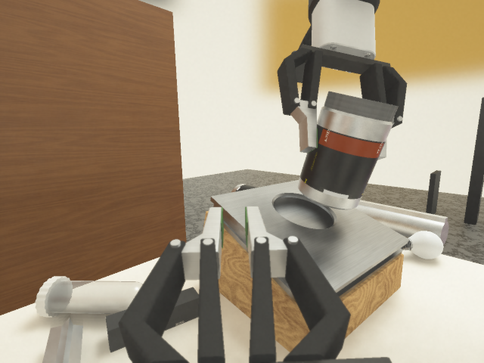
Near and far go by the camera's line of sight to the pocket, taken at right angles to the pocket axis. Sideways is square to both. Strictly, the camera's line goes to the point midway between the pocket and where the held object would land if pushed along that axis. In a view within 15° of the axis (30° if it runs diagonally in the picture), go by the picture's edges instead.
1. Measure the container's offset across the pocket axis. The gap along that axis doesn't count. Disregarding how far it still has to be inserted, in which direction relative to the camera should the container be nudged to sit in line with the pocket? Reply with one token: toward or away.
toward

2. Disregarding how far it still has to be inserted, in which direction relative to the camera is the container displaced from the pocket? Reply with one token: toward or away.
away

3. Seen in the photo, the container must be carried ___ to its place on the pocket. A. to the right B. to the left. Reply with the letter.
B

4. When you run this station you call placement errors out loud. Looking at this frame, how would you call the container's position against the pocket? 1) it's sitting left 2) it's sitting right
2

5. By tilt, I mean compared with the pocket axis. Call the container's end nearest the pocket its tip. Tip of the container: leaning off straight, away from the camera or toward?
Toward

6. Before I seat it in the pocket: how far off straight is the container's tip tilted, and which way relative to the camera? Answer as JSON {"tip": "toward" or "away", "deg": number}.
{"tip": "toward", "deg": 2}

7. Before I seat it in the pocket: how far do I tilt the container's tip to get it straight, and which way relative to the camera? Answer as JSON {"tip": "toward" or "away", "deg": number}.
{"tip": "away", "deg": 2}
